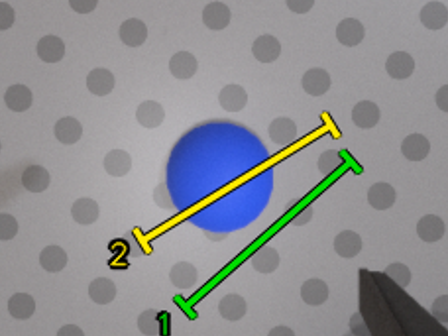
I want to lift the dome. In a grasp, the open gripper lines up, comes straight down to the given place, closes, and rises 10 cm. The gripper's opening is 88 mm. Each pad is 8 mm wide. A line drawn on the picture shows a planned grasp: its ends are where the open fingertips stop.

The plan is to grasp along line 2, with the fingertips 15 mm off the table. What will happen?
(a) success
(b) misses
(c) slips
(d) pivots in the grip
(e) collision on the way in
c
